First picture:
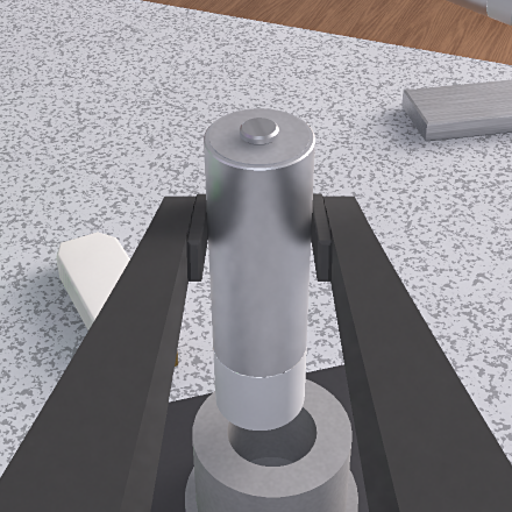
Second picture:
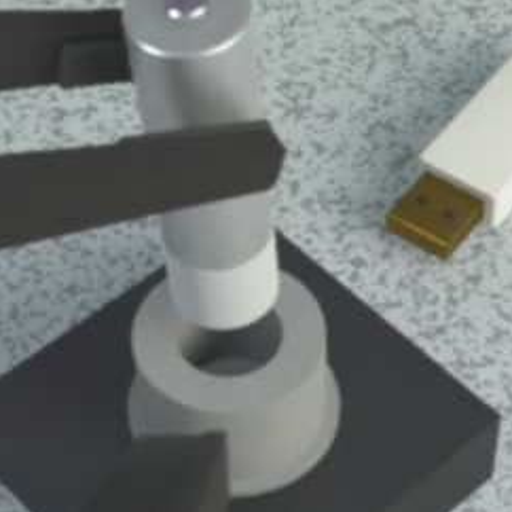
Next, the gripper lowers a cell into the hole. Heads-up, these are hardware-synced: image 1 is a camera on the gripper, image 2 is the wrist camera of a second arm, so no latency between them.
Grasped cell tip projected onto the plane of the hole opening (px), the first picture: (259, 427)
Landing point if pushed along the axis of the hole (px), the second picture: (227, 321)
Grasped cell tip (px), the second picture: (225, 287)
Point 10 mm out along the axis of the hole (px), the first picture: (272, 387)
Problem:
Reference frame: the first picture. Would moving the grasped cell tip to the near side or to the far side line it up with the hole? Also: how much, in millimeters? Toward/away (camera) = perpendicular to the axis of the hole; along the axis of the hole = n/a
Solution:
0.7 mm to the near side
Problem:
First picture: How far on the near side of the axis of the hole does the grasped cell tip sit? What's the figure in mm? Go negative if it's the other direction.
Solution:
-0.7
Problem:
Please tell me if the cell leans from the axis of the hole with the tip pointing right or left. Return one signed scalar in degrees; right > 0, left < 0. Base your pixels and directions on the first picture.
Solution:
0
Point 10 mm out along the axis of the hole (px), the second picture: (225, 287)
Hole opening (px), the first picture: (272, 430)
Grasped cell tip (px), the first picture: (259, 396)
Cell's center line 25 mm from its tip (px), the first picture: (259, 280)
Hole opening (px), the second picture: (229, 333)
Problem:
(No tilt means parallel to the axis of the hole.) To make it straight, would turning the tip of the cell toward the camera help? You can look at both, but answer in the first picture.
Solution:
Yes
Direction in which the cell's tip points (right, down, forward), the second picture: [-0.01, 0.55, 0.84]
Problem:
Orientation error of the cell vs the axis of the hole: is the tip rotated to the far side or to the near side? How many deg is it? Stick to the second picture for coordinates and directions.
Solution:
1° to the far side
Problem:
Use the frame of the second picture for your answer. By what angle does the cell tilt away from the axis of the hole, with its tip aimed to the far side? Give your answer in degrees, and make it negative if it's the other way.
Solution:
1
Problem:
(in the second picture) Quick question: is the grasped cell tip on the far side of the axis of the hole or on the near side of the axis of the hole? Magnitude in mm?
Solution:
2.1 mm to the far side
